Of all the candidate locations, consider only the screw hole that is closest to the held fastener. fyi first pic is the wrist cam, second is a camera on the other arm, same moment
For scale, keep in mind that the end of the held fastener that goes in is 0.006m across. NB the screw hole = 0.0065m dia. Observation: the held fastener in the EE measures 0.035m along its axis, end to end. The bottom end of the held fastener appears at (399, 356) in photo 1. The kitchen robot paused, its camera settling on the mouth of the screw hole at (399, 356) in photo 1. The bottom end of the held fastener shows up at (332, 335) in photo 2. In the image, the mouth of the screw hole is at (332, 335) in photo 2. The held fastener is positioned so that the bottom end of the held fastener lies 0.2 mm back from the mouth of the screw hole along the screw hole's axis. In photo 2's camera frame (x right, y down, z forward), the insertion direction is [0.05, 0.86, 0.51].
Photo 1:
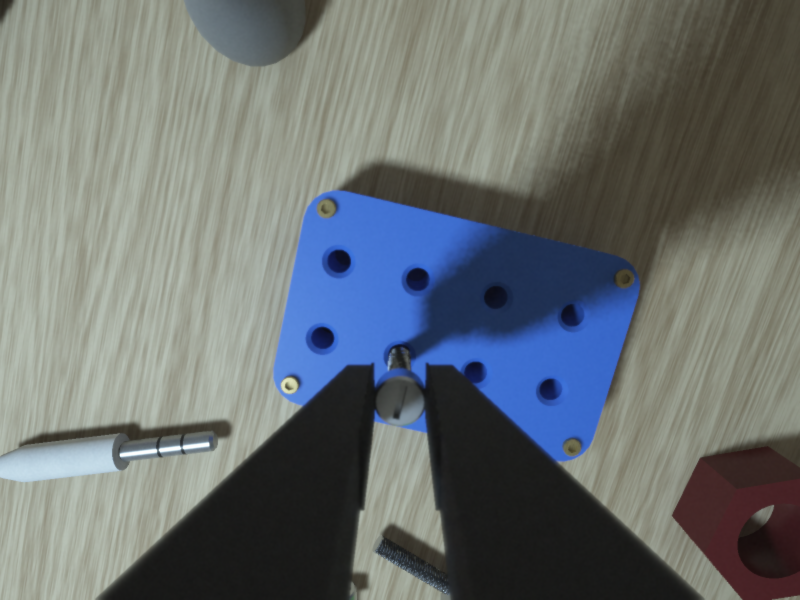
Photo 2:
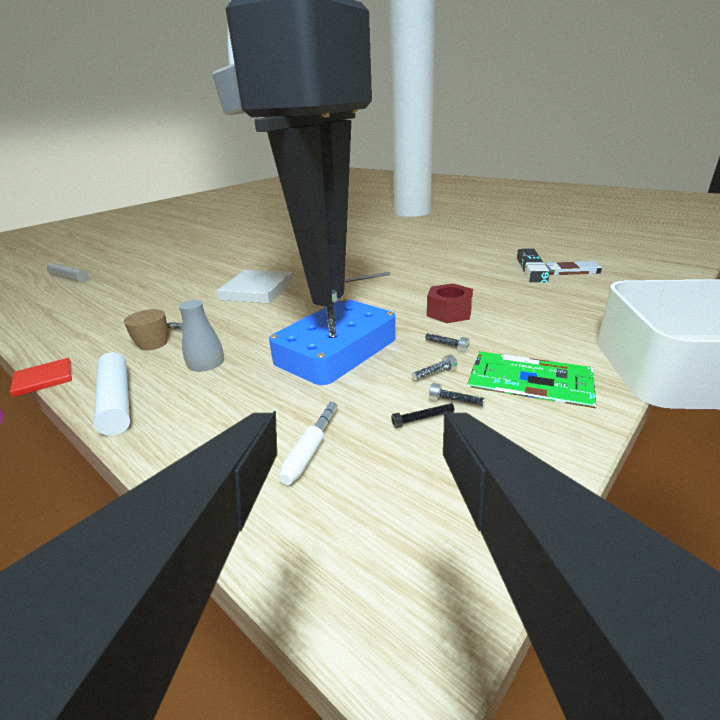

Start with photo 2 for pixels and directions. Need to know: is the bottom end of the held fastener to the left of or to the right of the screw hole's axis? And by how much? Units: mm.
Right, 0.1 mm
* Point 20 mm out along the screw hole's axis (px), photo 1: (399, 379)
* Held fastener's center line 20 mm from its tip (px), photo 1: (399, 380)
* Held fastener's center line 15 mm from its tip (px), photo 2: (331, 317)
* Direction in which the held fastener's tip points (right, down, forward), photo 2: [0.05, 0.86, 0.51]
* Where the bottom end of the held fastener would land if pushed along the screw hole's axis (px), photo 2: (332, 335)
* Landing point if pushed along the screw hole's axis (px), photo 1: (399, 356)
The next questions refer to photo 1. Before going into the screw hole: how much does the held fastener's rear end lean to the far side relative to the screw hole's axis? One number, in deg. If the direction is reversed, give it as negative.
-0.1
